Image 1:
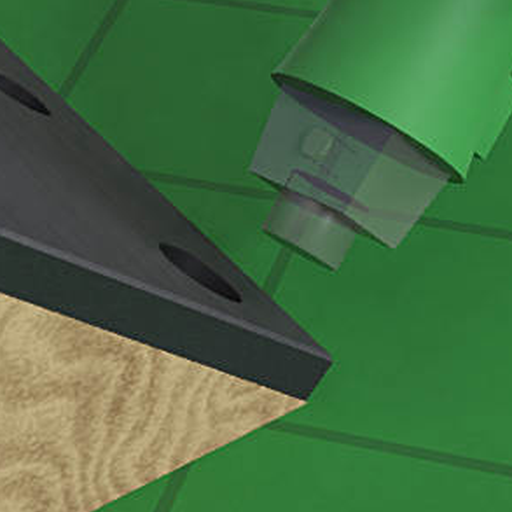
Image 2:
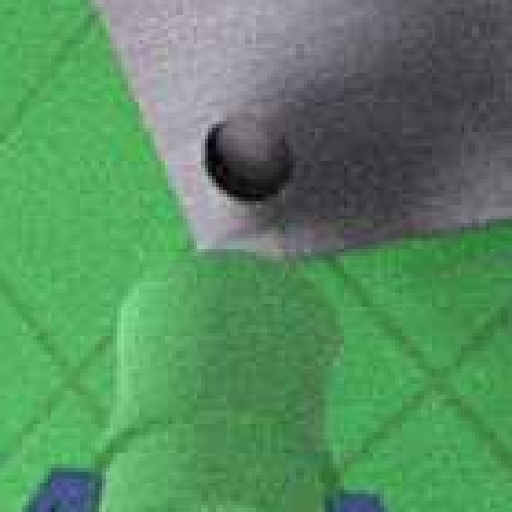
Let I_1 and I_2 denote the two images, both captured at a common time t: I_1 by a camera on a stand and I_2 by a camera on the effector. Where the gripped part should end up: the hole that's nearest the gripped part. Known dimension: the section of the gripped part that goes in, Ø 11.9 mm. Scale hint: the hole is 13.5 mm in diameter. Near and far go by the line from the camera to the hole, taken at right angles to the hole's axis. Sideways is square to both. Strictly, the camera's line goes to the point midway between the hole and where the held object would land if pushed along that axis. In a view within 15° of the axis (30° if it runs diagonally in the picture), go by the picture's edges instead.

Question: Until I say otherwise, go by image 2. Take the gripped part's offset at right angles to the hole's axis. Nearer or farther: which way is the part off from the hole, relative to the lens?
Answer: Farther
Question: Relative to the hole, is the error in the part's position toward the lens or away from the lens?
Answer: Away from the lens
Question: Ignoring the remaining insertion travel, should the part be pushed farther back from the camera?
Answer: No.
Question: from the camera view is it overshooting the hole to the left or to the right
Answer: to the right
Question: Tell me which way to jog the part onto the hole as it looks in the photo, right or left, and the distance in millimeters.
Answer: Left, 5.7 millimeters
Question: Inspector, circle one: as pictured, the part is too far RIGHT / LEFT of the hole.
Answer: Right
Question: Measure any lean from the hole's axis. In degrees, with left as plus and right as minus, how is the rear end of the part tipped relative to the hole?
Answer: -14°
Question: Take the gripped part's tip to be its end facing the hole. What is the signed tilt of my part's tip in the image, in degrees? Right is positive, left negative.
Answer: -14°
